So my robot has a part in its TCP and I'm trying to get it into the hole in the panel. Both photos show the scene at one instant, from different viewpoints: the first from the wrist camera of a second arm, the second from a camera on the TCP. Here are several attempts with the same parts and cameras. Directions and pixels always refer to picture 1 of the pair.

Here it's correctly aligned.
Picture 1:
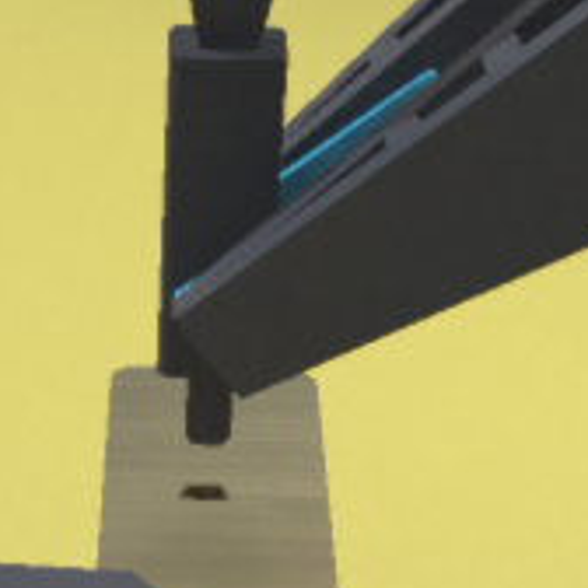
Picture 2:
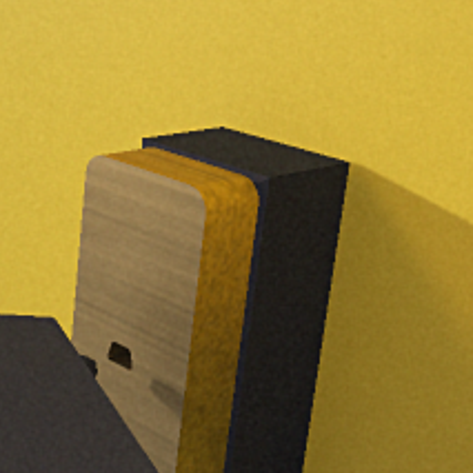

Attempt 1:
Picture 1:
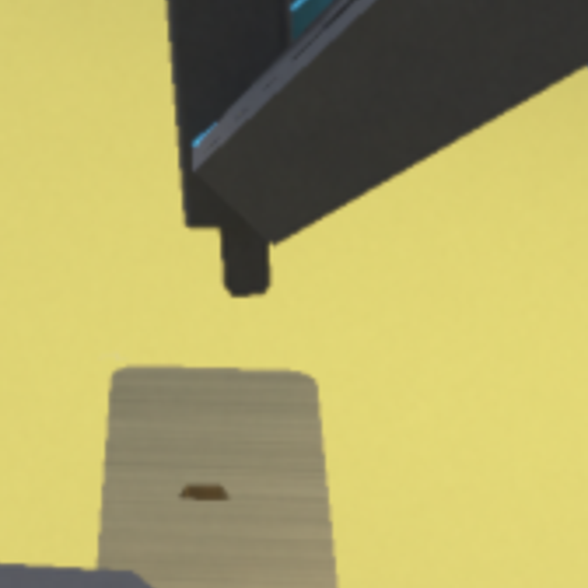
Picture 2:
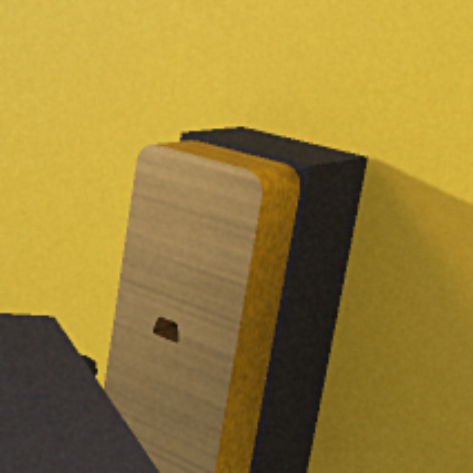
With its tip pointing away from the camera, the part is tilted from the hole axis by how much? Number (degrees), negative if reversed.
4

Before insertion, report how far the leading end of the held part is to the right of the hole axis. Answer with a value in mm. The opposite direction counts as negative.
3
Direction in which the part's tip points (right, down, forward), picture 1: [0.12, 0.81, 0.57]
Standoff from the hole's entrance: 22 mm
